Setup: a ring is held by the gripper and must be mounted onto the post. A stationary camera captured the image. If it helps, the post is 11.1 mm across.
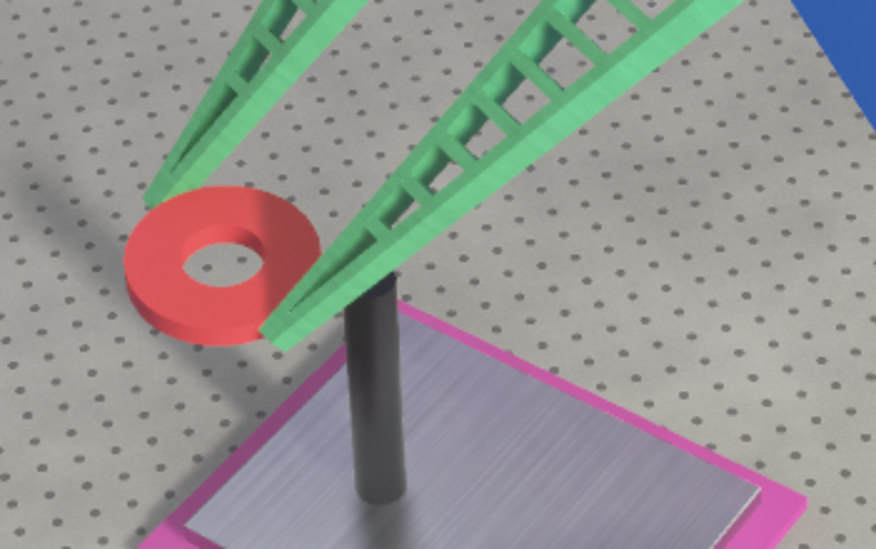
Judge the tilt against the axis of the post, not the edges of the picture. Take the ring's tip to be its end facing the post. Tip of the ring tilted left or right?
Left
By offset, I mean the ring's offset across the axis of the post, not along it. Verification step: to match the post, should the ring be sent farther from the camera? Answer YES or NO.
YES
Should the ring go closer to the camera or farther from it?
Farther
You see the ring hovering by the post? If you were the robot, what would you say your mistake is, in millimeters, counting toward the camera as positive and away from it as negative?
+17 mm
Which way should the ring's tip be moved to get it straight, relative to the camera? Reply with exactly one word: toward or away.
toward
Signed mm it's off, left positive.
28 mm
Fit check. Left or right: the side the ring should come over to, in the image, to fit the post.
Right
